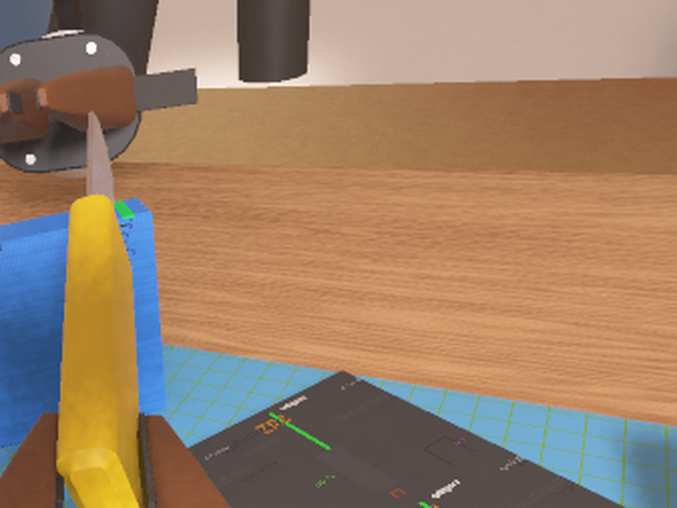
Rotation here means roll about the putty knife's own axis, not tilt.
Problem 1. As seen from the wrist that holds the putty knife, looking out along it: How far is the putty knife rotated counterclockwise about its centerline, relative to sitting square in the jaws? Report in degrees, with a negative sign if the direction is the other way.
19
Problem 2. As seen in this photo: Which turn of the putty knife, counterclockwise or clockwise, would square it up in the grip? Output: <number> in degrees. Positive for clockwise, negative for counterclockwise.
19
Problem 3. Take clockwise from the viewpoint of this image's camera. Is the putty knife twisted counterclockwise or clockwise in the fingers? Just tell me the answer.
counterclockwise
